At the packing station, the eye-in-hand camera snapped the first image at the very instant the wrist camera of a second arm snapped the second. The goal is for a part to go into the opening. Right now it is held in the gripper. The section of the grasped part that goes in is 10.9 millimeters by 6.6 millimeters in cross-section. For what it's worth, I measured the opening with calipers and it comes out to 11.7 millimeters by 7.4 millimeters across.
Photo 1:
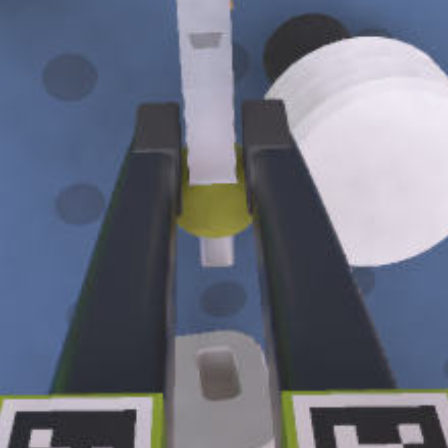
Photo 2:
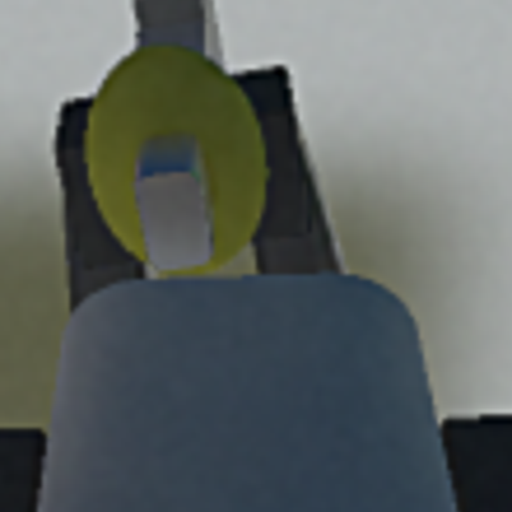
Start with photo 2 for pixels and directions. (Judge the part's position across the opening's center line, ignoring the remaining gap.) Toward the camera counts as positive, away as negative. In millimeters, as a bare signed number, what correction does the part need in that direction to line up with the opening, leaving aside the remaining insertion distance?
-1.9
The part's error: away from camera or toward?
Toward the camera.
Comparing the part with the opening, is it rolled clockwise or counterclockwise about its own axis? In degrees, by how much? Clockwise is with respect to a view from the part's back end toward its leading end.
clockwise, 7.8 deg
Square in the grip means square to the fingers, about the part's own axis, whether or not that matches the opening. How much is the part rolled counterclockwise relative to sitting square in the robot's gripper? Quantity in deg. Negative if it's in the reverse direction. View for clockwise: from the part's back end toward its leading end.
0.0
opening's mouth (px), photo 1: (218, 372)
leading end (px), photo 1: (216, 247)
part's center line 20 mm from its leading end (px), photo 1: (211, 156)
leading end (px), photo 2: (173, 221)
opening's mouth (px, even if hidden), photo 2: (180, 390)
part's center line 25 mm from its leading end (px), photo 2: (178, 120)
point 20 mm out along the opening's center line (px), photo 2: (182, 282)
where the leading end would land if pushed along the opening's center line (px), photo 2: (168, 369)
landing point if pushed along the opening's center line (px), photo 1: (221, 363)
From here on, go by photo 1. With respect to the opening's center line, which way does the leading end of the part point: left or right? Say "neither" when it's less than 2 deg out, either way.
neither
